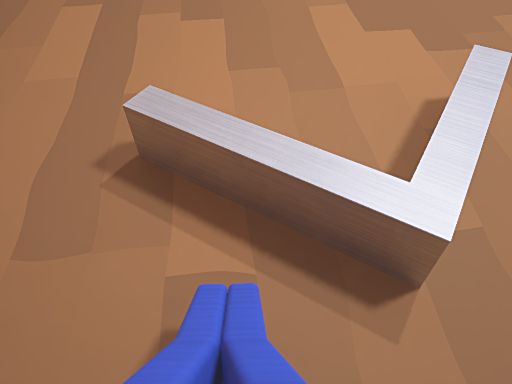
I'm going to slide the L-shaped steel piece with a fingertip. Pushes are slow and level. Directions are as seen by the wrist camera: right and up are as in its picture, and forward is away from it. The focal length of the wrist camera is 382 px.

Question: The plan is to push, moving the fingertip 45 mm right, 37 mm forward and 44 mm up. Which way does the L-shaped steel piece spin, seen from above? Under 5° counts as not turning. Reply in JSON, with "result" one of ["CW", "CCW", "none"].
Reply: {"result": "none"}

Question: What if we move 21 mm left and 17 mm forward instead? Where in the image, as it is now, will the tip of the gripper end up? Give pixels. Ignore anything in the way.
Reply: [176, 294]
